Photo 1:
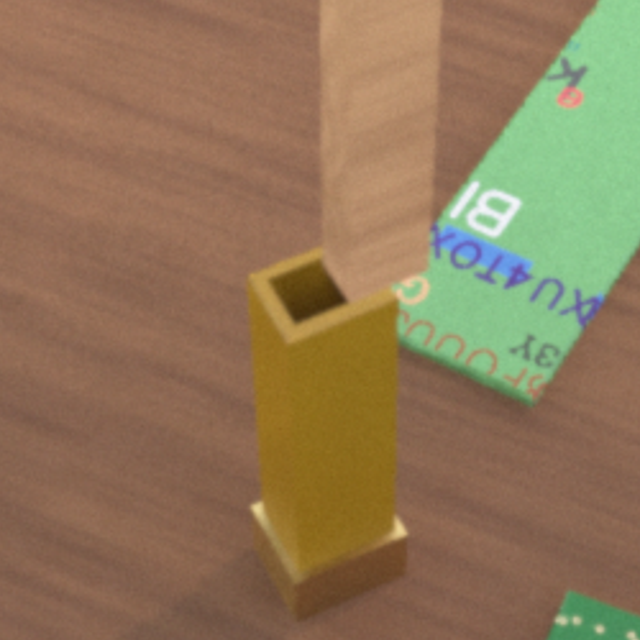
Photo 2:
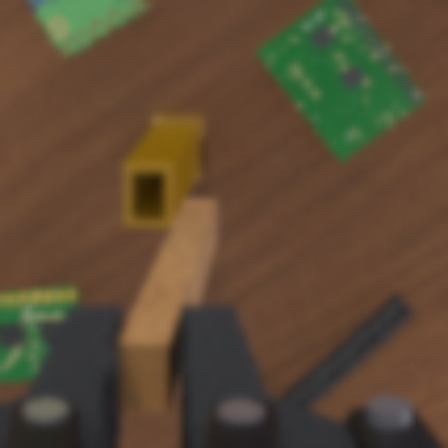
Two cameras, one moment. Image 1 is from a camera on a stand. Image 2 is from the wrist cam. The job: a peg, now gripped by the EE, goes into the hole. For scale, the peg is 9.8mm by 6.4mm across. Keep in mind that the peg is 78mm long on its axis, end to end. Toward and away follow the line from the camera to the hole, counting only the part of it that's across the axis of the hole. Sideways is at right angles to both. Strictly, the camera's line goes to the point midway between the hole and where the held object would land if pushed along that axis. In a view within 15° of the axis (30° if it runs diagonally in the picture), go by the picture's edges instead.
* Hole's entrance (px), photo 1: (322,285)
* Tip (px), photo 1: (375,266)
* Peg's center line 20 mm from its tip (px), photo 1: (377,147)
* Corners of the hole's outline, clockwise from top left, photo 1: (266,279), (348,246), (377,291), (294,325)
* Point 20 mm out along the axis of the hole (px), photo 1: (319,178)
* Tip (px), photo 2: (200,221)
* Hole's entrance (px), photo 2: (148,195)
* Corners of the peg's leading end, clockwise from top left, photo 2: (184,198), (216,198), (215,244), (184,243)
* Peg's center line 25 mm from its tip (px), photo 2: (187,257)
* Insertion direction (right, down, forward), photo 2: [0.12, -0.20, 0.97]
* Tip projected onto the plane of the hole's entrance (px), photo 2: (208,198)
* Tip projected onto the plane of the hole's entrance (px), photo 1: (375,366)
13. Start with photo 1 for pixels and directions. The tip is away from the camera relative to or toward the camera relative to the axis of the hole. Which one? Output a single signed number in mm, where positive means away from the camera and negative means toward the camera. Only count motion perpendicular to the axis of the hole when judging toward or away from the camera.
-12.2
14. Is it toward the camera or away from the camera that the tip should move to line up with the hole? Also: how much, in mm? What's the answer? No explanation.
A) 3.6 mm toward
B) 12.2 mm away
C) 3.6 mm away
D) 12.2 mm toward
B
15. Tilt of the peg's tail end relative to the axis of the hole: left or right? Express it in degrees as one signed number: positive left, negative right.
-1
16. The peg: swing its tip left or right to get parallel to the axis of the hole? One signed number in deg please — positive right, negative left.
1
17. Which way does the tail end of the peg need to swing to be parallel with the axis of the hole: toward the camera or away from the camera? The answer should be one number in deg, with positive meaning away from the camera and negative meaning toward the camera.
0
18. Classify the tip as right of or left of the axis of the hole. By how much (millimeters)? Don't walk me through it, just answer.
6.2 mm right
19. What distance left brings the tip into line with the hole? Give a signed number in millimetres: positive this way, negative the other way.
6.2
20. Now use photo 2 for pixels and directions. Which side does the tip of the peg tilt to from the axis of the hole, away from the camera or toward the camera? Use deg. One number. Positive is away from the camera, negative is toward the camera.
1
